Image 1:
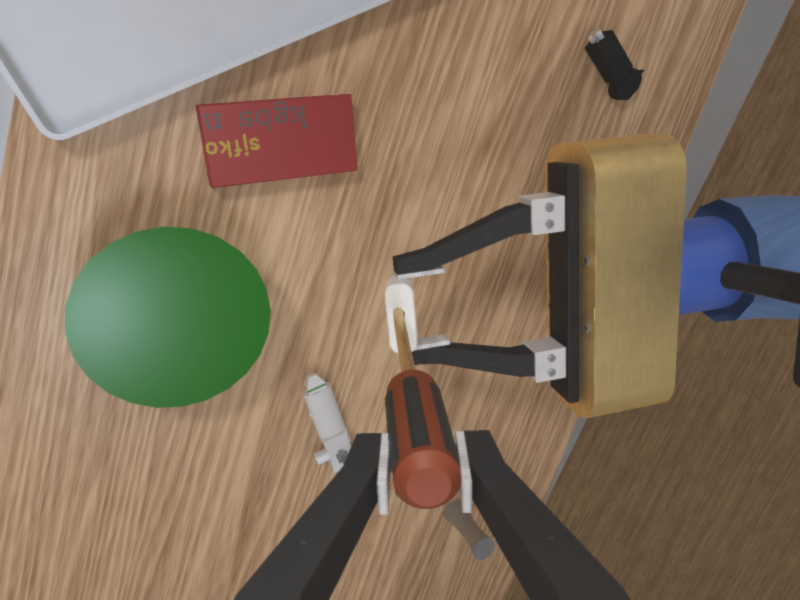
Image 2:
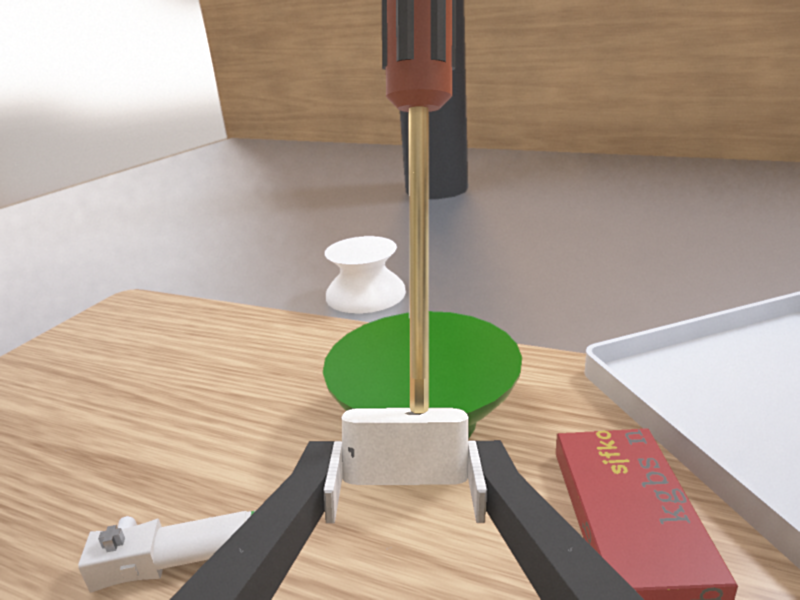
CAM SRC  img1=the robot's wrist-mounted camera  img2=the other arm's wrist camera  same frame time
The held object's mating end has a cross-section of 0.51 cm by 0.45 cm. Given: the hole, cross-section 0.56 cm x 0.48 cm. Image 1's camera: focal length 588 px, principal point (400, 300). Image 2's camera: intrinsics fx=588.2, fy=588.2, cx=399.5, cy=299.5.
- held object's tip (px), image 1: (397, 311)
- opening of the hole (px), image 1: (399, 314)
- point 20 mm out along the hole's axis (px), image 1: (398, 329)
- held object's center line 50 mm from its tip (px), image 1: (404, 353)
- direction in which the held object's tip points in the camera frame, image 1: [-0.06, -0.30, 0.95]
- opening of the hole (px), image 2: (413, 413)
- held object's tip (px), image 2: (419, 411)
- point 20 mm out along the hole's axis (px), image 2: (413, 341)
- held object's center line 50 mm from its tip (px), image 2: (419, 231)
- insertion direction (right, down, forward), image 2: [0.01, 1.00, 0.05]
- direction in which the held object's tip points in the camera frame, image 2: [0.01, 0.99, 0.13]
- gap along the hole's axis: 0.000 m
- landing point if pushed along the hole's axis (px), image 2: (419, 412)
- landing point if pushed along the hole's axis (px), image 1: (397, 311)

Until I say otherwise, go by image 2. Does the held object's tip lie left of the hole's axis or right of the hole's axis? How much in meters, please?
right, 0.002 m

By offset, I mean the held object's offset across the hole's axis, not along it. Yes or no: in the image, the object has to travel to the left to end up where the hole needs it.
Yes

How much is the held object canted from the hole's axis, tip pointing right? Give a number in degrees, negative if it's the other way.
0

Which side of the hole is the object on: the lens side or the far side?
the far side

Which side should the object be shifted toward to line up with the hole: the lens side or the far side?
the lens side

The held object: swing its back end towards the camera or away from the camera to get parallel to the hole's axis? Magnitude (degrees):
away, 5°

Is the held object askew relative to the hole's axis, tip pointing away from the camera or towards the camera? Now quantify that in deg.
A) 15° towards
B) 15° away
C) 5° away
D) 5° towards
C

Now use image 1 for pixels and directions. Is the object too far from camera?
No
